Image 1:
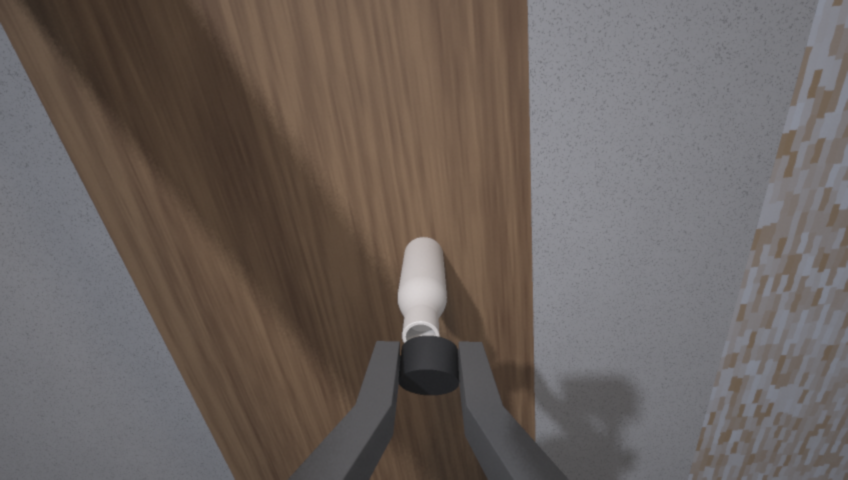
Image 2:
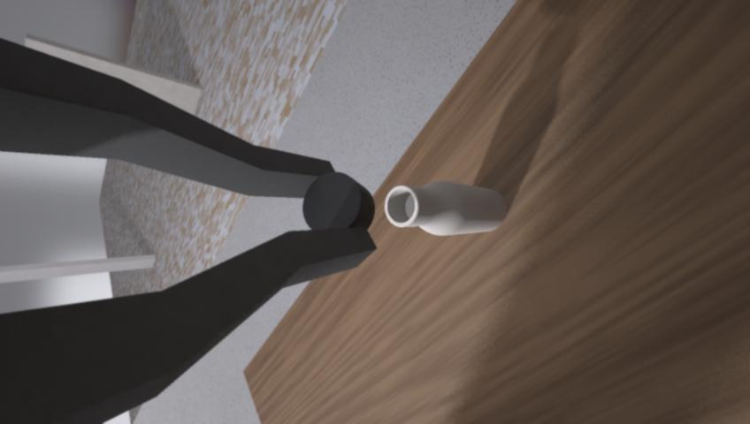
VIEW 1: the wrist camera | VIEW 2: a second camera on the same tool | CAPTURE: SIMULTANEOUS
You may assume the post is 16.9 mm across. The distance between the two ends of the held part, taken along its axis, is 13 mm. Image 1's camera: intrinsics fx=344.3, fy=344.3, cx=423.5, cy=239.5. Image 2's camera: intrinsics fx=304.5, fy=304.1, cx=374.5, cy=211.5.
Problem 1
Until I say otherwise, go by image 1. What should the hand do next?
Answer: Swing the held part's rear end 22° toward the camera, pivoting on its leading end. Move the held part 4 mm left and 9 mm away from the camera. Then slide it straight on.
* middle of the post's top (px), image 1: (420, 337)
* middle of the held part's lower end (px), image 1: (429, 349)
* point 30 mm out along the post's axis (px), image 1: (418, 388)
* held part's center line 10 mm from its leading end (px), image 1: (428, 374)
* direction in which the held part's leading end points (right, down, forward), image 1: [0.04, -0.70, 0.72]
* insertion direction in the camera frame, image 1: [0.01, -0.38, 0.93]
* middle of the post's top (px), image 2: (400, 205)
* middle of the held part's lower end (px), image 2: (347, 211)
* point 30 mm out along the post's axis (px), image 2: (346, 203)
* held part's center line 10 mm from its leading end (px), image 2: (335, 205)
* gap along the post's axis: 20 mm
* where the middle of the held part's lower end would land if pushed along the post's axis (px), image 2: (381, 212)
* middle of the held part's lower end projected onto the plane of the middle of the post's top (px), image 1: (429, 319)
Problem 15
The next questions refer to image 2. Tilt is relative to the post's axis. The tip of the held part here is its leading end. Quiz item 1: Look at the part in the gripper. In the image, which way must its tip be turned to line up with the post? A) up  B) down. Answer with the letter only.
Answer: A
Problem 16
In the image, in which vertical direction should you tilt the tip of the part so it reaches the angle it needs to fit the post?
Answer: Up
